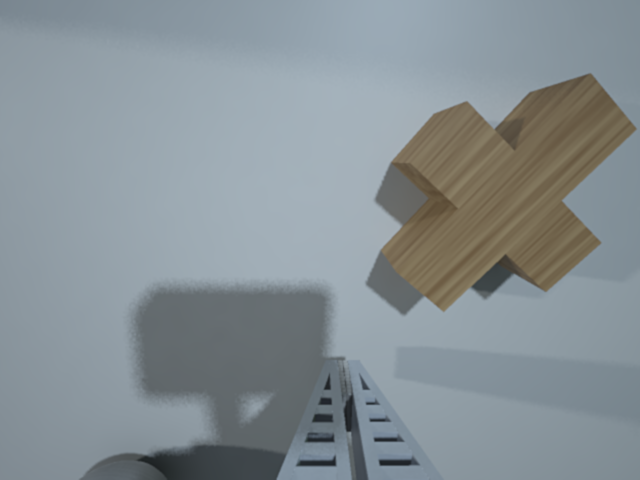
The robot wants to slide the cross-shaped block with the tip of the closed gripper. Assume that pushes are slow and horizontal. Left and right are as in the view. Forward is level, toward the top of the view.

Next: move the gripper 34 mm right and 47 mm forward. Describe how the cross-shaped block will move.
It slides along with almost no turn.

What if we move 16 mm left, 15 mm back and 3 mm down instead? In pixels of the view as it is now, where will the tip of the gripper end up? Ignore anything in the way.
(300, 405)

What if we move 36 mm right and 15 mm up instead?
(455, 408)
